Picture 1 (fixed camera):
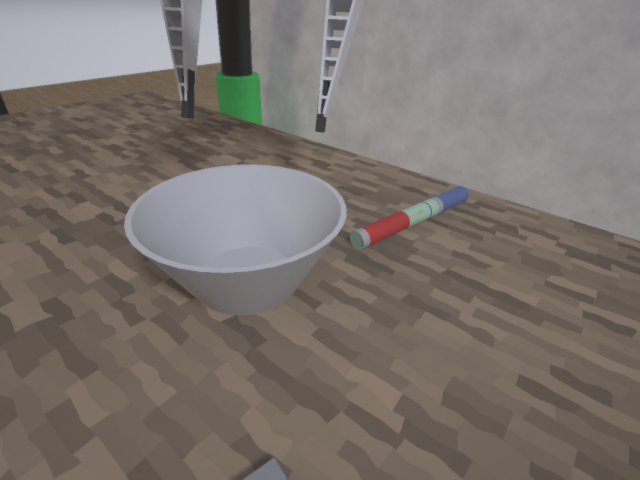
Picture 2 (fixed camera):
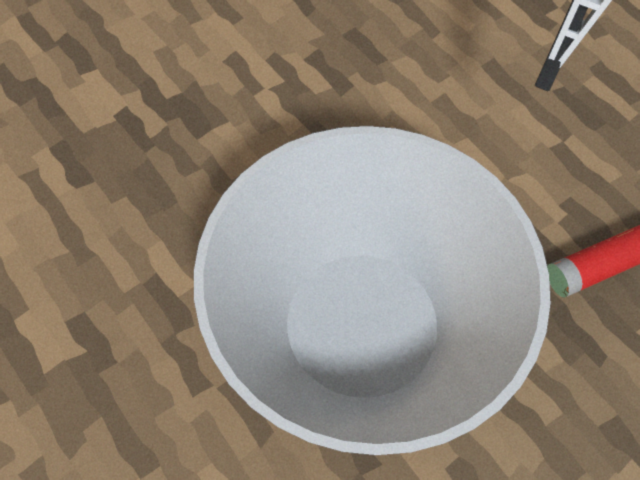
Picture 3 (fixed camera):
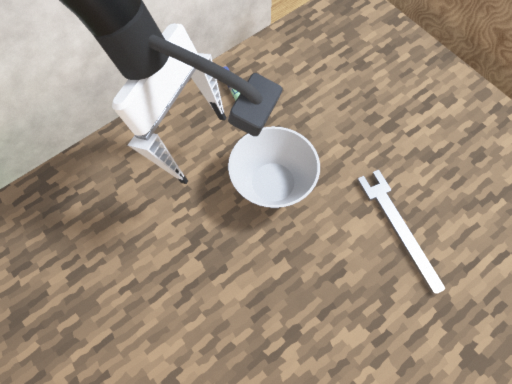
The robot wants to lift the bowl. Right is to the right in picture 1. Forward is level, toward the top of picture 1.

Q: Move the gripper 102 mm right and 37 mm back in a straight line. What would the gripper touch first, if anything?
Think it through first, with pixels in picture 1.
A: Path of the gripper's tip: (251, 124) to (383, 144)
Height above the table: 77 mm to 77 mm
Nothing is in the way.
Answer: Nothing
